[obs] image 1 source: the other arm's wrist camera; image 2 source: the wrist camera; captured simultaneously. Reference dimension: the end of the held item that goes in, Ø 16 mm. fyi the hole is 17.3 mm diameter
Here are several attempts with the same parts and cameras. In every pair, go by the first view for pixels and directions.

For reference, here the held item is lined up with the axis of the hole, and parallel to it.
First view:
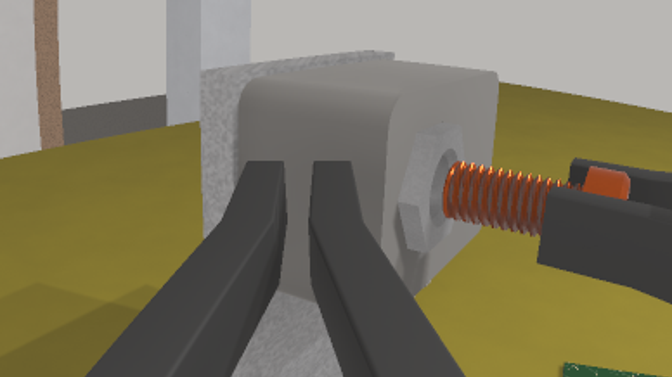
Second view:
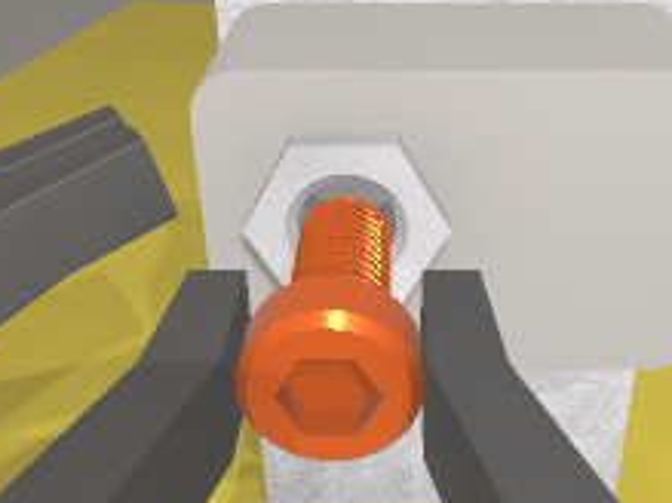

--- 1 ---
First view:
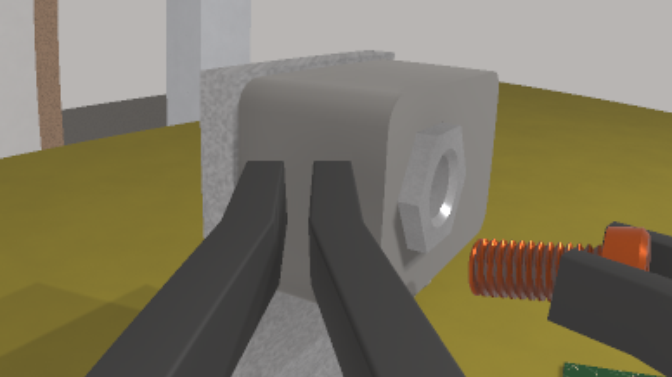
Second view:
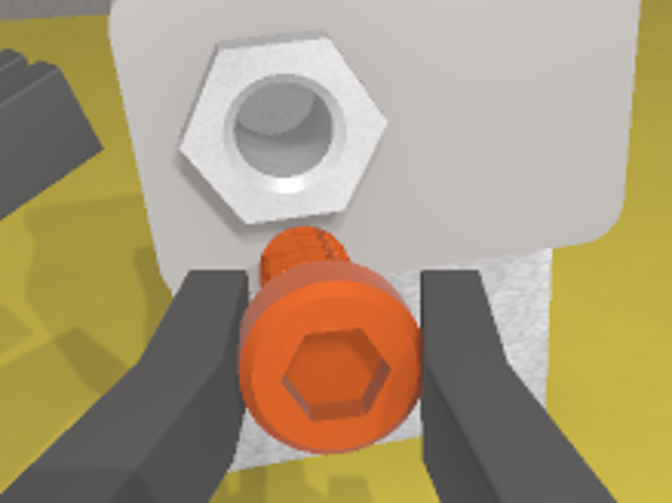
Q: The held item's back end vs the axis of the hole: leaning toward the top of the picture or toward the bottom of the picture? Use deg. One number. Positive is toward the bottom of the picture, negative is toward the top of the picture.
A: -9
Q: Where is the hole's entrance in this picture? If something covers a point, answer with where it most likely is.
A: (444, 188)
